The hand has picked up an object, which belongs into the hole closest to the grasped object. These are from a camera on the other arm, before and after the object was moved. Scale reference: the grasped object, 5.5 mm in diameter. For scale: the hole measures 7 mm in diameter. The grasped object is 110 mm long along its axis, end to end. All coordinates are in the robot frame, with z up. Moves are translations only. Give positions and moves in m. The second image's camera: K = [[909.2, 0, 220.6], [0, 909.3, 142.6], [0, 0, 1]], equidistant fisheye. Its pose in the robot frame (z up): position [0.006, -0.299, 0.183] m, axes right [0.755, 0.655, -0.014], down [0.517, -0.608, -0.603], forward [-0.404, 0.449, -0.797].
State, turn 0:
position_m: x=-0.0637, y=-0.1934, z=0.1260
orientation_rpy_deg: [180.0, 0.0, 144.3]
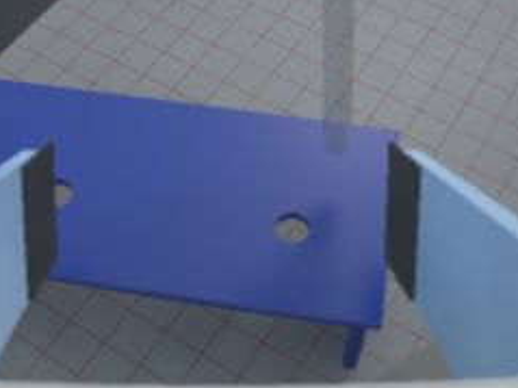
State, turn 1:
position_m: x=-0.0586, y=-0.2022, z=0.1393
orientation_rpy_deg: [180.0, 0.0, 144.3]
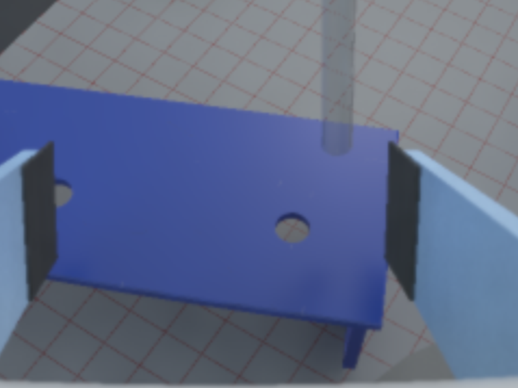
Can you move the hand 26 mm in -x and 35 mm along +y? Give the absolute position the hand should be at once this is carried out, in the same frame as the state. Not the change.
x=-0.0846, y=-0.1672, z=0.1393

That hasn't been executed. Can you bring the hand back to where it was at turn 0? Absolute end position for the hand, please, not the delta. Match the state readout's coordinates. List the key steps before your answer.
Now at x=-0.0586, y=-0.2022, z=0.1393
Move by x=-0.0051, y=0.0088, z=-0.0133
x: -0.0586 - 0.0051 = -0.0637
y: -0.2022 + 0.0088 = -0.1934
z: 0.1393 - 0.0133 = 0.1260
Answer: x=-0.0637, y=-0.1934, z=0.1260

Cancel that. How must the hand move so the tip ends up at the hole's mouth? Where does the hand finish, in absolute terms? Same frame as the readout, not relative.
x=-0.0627, y=-0.2076, z=0.1142
